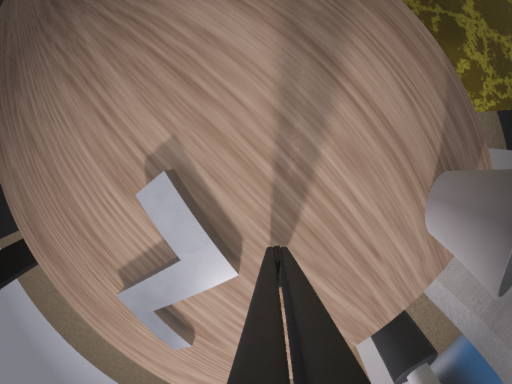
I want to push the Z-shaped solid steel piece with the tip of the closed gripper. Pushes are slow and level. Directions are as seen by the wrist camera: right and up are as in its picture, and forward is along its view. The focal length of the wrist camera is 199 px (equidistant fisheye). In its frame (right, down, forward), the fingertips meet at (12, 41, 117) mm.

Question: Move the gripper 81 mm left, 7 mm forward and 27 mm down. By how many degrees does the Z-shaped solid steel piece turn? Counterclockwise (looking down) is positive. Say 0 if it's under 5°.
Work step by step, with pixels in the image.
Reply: The push goes from (276, 258) to (162, 284).
In the image, it goes mostly left.
The center of mass is at (168, 284).
The push's line passes through the center of mass.
Pushing left, through the center of mass, slides it with almost no turn.
Answer: 0

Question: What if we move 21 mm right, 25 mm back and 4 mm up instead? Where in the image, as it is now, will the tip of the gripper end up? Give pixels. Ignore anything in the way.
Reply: (321, 264)

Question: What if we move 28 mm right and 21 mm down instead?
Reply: (317, 285)
